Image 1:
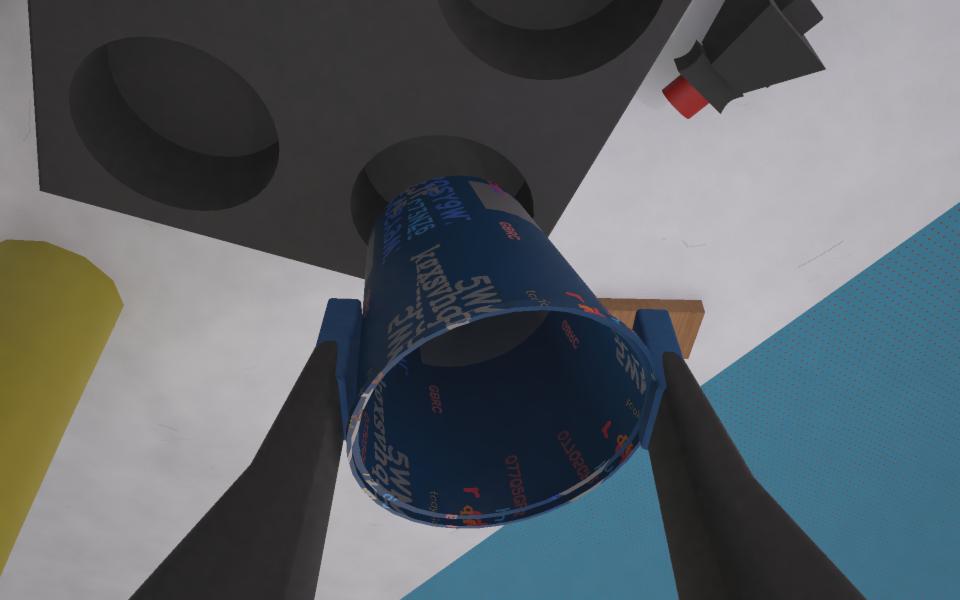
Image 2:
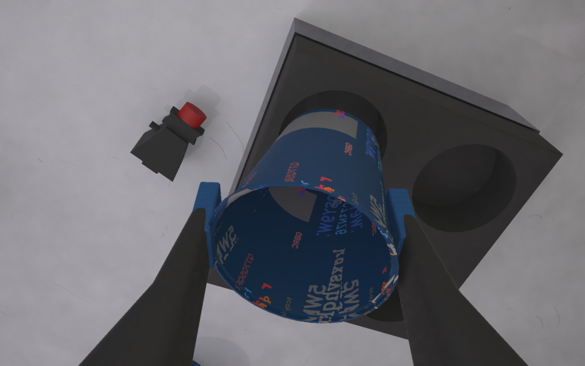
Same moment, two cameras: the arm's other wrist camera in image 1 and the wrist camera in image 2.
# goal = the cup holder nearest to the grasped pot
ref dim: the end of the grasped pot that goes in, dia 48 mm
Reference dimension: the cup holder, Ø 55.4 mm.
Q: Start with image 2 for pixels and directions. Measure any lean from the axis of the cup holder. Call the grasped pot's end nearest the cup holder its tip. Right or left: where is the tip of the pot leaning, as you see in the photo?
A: right

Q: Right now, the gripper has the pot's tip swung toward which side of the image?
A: Right

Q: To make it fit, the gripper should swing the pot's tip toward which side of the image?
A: Left

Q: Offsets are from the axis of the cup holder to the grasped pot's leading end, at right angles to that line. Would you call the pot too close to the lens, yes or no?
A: Yes

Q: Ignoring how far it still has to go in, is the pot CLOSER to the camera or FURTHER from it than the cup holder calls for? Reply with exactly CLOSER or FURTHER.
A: CLOSER

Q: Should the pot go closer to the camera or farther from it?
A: Farther

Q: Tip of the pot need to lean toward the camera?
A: No

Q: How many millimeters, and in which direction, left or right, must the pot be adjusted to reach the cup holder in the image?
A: 2.7 mm, right

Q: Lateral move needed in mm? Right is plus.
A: 2.7 mm
